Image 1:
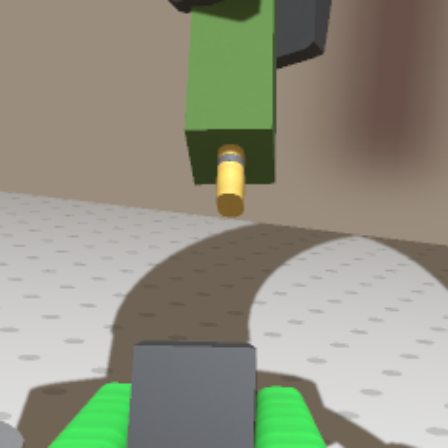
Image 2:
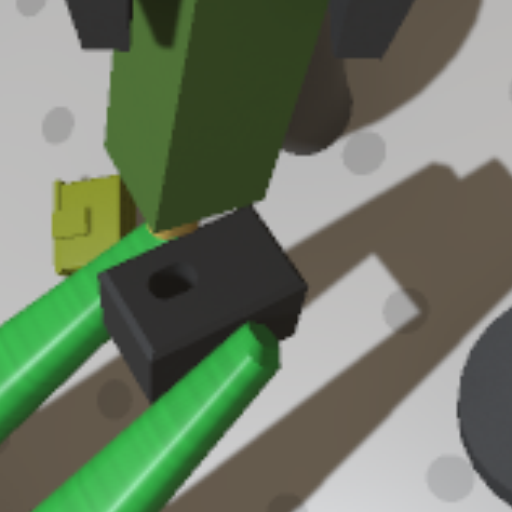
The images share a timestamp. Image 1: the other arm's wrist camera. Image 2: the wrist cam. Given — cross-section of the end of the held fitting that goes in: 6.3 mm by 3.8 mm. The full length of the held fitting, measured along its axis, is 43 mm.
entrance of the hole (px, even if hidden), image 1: (189, 358)
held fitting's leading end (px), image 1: (230, 205)
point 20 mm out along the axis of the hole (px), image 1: (196, 227)
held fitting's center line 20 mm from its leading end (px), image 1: (233, 97)
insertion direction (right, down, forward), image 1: [-0.01, 0.94, -0.34]
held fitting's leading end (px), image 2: (173, 223)
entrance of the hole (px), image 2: (172, 280)
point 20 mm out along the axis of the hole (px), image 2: (174, 195)
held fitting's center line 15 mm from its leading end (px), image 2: (192, 130)
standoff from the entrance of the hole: 22.3 mm
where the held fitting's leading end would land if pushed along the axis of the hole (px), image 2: (171, 316)
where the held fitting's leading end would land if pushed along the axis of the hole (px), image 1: (223, 353)
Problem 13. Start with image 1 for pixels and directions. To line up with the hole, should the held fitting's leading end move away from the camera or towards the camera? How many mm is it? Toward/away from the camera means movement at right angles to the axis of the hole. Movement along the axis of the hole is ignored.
3.2 mm away
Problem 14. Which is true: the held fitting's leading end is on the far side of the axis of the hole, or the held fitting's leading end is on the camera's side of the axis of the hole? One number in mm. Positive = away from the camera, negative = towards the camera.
-3.2
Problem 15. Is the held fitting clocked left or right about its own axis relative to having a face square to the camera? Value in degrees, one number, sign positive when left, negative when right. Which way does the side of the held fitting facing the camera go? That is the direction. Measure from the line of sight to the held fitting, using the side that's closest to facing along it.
6
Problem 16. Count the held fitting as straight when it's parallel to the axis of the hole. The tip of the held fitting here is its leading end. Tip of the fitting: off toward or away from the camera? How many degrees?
Toward, 8°
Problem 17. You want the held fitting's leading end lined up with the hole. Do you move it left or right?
left
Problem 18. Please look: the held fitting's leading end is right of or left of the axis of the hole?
right
